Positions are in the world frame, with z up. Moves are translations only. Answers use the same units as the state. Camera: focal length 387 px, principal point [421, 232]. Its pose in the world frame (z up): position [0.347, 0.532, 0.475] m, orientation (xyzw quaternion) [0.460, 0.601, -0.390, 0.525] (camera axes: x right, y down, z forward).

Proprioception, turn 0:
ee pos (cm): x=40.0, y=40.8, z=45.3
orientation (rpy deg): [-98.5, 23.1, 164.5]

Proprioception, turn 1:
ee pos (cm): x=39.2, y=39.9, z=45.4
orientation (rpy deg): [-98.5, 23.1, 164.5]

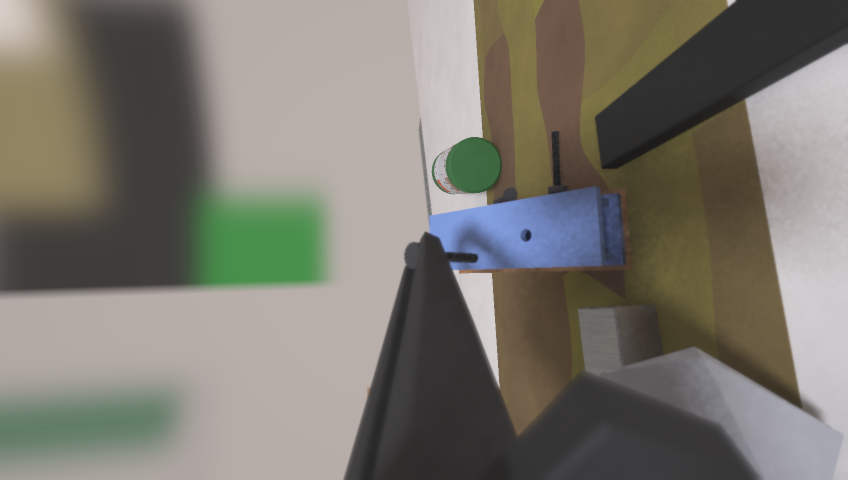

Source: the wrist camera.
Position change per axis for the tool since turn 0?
x=-0.8, y=-0.9, z=0.1
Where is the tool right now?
x=39.2, y=39.9, z=45.4
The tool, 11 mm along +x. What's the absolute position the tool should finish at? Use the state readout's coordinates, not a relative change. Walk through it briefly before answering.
Now at x=39.2, y=39.9, z=45.4
Move by x=1.1, y=0.0, z=0.0
x: 39.2 + 1.1 = 40.3
y: 39.9 + 0.0 = 39.9
z: 45.4 + 0.0 = 45.4
=> x=40.3, y=39.9, z=45.4
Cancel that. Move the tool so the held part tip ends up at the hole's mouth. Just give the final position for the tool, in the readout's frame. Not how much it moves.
x=38.4, y=39.4, z=43.1
